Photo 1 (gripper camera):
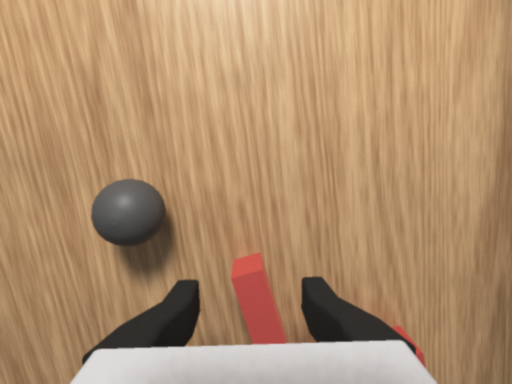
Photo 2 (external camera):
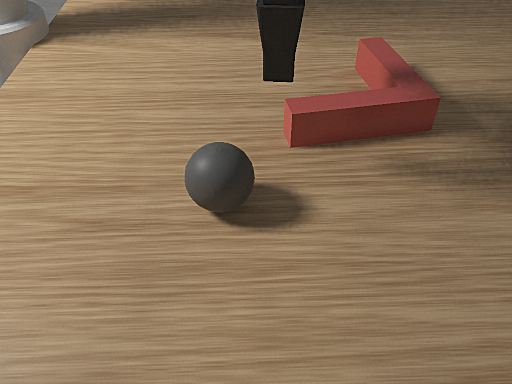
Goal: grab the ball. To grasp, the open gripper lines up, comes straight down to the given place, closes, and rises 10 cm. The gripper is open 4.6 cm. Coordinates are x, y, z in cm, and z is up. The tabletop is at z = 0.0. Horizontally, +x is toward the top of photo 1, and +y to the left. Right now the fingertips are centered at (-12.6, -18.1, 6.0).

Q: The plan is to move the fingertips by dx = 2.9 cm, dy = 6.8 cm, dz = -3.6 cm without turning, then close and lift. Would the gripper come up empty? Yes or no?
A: No
